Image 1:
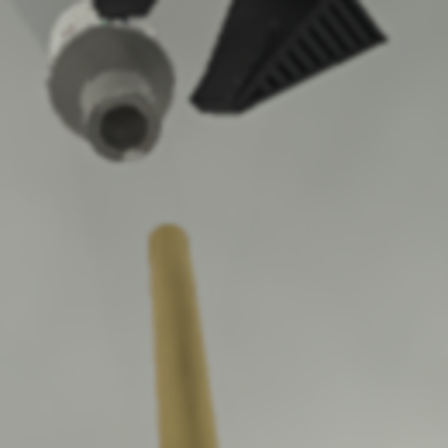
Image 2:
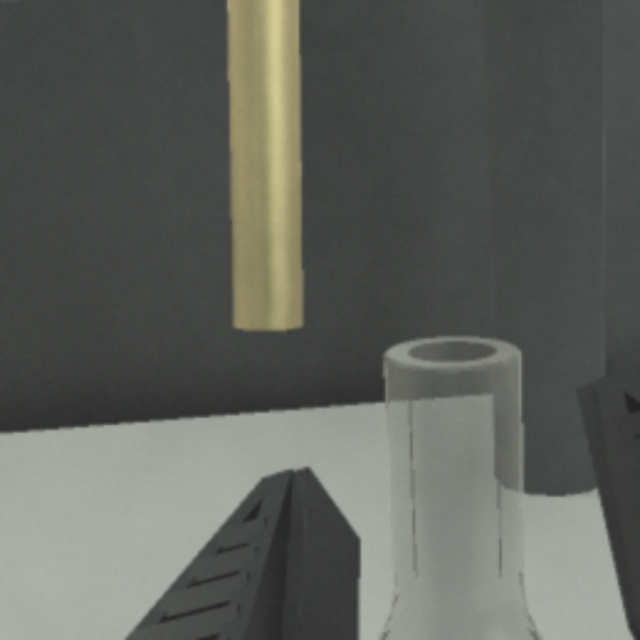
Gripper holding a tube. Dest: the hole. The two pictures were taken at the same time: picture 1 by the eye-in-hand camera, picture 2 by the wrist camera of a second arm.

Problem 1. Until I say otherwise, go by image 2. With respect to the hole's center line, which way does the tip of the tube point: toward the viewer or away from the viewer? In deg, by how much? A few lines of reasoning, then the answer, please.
If it were straight, the tube would be seen about 79° from end-on
It's seen about 82° from end-on
Its back end leans 82 - 79 = 3° away from the viewer, so its tip points toward the viewer
Final answer: 3° toward
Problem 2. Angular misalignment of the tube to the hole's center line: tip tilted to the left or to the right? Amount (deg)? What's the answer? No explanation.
2° left
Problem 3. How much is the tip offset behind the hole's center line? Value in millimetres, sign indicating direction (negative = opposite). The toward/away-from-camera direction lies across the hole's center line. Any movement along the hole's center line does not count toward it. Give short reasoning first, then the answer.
Image 2: tip at [268, 325], hole at [452, 351]
Image 1: tip at [168, 242], hole at [123, 127]
Let g be the gap along the axis, d the offset away from image 2's camera, and s the offset to the right in image 2
s ≈ -24.6 mm
In image 2 it looks 4.3 mm out along the axis: 0.97 g + 0.23 d + 0.02 s = 4.3
In image 1 it looks 3.1 mm across the axis (right is positive): -0.74 d - 0.67 s = 3.1
Solving: g = 0.7 mm, d = 18.1 mm
Final answer: 18.1
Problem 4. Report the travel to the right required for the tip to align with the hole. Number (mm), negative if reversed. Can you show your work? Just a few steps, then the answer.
Tip at [268, 325], hole at [452, 351]
Gap along the axis ≈ 0.7 mm
Pushed straight in, it lands at [268, 329]
Its miss has a component of 181.8 px to the left
Scale that way ≈ 7.4 px/mm
Offset = 181.8 / 7.4 = 24.6 mm
Final answer: 24.6
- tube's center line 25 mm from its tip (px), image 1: [172, 283]
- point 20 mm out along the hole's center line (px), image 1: [129, 148]
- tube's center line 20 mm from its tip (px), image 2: [266, 185]
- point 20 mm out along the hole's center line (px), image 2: [447, 193]
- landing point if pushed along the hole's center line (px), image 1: [168, 241]
